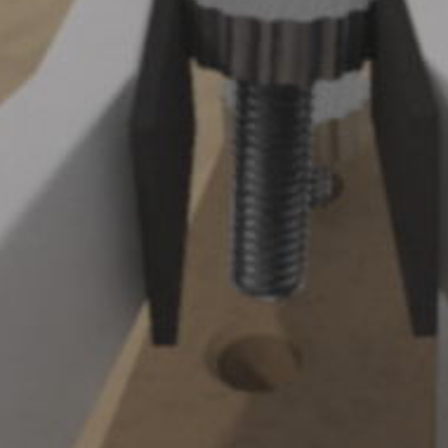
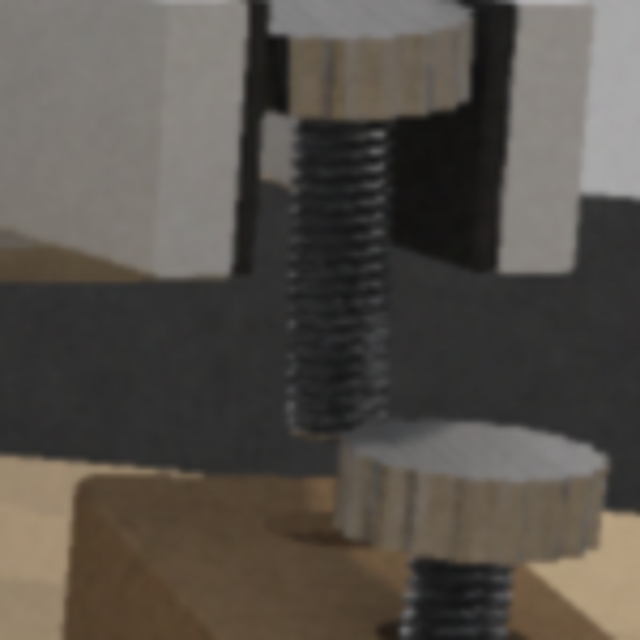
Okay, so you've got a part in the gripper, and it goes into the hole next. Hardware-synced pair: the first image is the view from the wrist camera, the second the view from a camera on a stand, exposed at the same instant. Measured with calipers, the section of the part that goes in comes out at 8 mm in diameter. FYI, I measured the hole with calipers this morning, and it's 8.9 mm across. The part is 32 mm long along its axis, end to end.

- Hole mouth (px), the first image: (258, 352)
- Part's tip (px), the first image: (266, 280)
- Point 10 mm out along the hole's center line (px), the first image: (253, 268)
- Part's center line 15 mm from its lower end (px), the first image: (272, 146)
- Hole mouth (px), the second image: (336, 530)
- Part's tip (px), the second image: (336, 428)
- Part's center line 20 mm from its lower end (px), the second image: (342, 172)
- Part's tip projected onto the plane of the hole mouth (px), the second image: (325, 532)
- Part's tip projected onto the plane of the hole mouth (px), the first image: (270, 348)
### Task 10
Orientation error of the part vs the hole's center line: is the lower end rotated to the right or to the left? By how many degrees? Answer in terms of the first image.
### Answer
5° left
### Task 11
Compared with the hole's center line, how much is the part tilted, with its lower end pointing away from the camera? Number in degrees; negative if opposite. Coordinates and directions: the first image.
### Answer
-1
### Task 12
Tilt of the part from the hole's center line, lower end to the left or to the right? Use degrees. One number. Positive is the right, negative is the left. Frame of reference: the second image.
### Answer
4
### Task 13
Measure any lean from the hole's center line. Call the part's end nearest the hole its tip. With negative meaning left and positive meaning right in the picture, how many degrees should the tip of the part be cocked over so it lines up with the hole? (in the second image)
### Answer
-4°
